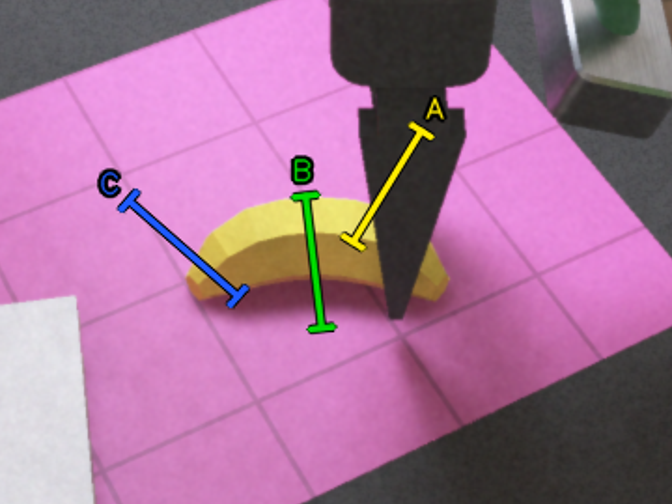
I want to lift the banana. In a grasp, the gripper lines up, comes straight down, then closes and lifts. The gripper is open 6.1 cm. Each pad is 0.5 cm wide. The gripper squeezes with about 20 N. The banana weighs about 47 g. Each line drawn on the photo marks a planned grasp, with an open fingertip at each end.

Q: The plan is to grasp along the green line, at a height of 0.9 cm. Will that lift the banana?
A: Yes
